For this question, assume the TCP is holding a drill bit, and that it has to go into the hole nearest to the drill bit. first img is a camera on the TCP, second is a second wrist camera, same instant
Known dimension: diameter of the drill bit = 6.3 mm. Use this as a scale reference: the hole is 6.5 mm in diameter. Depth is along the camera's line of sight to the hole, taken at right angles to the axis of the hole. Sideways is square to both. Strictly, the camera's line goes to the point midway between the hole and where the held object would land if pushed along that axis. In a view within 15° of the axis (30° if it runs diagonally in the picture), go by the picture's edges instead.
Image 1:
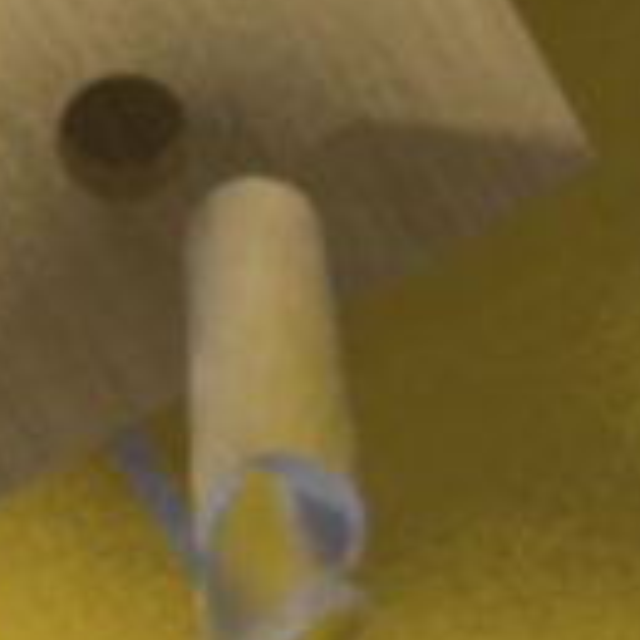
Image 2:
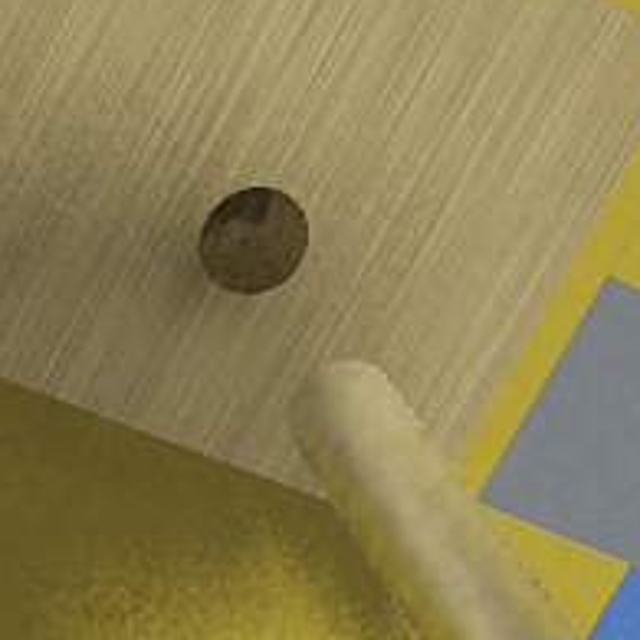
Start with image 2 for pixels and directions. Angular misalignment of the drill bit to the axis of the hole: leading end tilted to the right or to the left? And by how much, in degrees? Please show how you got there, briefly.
Leading end at (338, 407)
20 mm back along its center line: (463, 587)
If it were straight, that would be at (488, 579)
The difference has a component of 23.6 px to the left
At about 20.63 px/mm, that's 23.6 / 20.63 = 1.1 mm
Its tail end leans asin(1.1 / 20) = 3° that way, so its leading end points to the right
Final answer: right, 3°
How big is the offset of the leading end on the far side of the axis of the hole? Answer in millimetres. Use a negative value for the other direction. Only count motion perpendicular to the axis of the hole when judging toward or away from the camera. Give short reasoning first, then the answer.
Image 2: leading end at (338, 407), hole at (254, 241)
Image 1: leading end at (252, 238), hole at (123, 138)
Let g be the gap along the axis, d the offset away from image 2's camera, and s the offset to the right in image 2
s ≈ -2.7 mm
In image 2 it looks 9.6 mm out along the axis: 0.49 g + 0.87 d + 0.02 s = 9.6
In image 1 it looks 5.5 mm across the axis (right is positive): 1.0 d - 0.08 s = 5.5
Solving: g = 10.3 mm, d = 5.3 mm
Final answer: 5.3
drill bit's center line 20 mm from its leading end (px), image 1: (269, 416)
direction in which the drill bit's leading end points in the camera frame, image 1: [-0.03, -0.37, 0.93]
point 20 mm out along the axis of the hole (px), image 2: (389, 387)
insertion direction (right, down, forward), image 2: [-0.46, -0.46, 0.76]
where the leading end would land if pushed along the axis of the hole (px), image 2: (273, 333)
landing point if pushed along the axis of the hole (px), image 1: (240, 175)
